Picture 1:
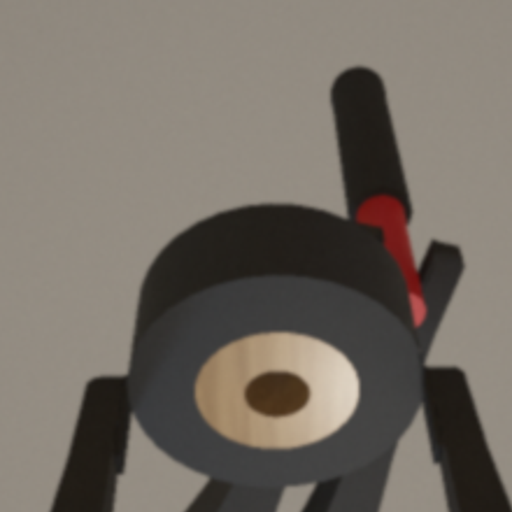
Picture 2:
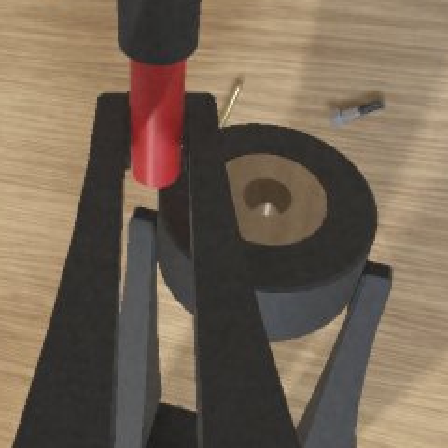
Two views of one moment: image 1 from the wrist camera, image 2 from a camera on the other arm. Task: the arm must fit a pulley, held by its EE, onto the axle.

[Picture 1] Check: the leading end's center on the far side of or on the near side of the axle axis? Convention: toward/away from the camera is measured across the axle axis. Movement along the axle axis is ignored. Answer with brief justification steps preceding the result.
Leading end at (275, 317), axle at (398, 313)
Gap along the axis ≈ 7.8 mm
Pushed straight on, it lands at (274, 288)
Its miss has a component of 38.9 px to the near side
Scale that way ≈ 4.33 px/mm
Offset = 38.9 / 4.33 = 9.0 mm
Answer: near side

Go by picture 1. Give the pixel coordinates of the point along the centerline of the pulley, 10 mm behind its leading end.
(276, 357)

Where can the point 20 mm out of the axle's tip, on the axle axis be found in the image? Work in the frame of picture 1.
(412, 390)

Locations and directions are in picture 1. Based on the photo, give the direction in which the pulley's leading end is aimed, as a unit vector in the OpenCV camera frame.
[-0.05, -0.72, 0.69]

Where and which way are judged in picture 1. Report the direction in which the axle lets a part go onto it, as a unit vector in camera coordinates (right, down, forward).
[-0.05, -0.72, 0.69]

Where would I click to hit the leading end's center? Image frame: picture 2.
(267, 196)

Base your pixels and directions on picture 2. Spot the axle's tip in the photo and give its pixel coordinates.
(155, 169)

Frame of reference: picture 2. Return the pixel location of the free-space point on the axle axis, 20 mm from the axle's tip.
(154, 230)

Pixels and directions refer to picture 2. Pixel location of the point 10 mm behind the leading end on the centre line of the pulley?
(261, 225)

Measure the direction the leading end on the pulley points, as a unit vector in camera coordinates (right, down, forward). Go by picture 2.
[0.03, -0.72, -0.69]

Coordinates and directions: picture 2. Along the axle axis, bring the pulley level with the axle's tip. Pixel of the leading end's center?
(272, 171)
